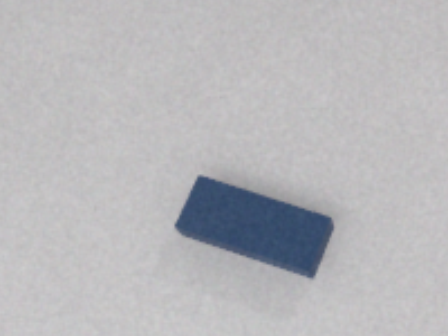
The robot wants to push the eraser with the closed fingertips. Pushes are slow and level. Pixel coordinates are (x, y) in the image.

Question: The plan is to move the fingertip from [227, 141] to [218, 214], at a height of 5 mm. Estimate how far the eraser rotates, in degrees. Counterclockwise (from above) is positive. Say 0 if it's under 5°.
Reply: 31
